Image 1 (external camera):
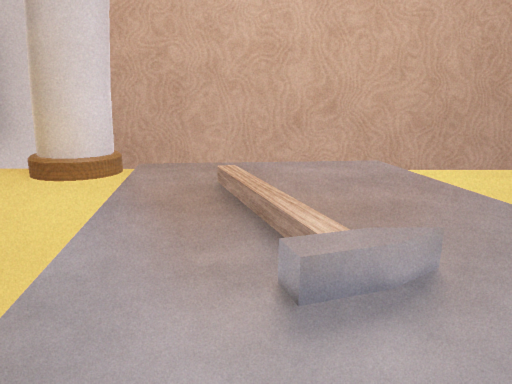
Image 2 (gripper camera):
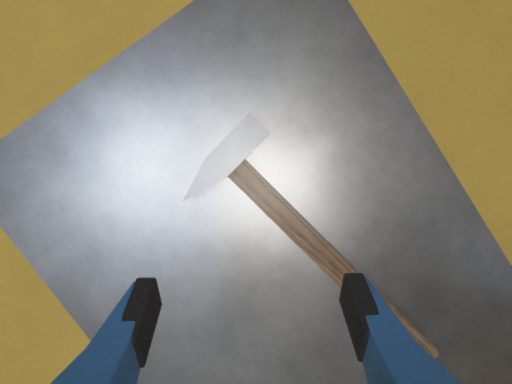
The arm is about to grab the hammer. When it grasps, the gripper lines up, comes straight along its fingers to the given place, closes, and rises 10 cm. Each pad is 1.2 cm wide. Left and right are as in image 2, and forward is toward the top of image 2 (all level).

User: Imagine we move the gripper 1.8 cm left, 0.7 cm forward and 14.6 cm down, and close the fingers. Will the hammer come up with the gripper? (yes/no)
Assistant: no

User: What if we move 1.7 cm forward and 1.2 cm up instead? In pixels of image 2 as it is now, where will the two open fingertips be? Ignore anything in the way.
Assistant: (147, 256) and (352, 252)

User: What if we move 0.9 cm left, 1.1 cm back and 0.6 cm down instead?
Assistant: (141, 312) and (313, 308)

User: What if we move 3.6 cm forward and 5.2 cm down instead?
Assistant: (185, 182) and (314, 180)

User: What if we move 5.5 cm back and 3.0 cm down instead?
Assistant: (180, 378) and (320, 374)

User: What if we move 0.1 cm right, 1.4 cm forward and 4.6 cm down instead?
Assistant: (185, 226) and (317, 223)

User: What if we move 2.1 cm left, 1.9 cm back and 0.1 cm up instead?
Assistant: (103, 344) and (284, 339)

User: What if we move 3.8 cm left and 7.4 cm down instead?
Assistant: (129, 240) and (242, 238)

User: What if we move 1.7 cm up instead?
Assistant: (144, 314) and (356, 308)
